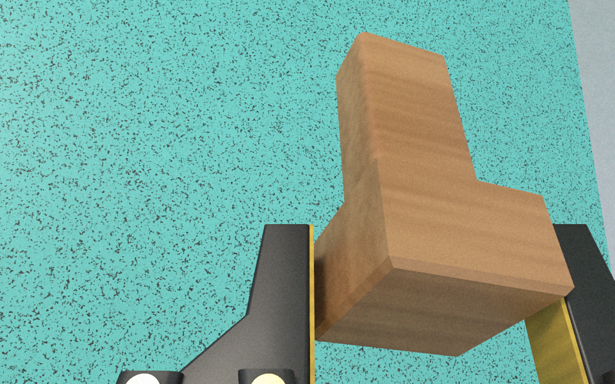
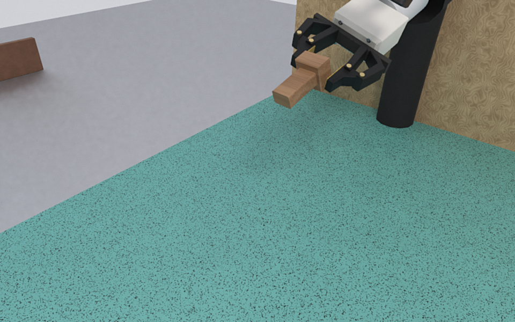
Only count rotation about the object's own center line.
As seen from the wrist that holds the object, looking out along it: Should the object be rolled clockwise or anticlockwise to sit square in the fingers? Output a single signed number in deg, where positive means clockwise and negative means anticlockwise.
-20

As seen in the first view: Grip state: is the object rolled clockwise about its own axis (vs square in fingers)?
Yes

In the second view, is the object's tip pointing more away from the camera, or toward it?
Toward

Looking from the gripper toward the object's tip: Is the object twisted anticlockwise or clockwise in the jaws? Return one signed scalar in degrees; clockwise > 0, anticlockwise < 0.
20
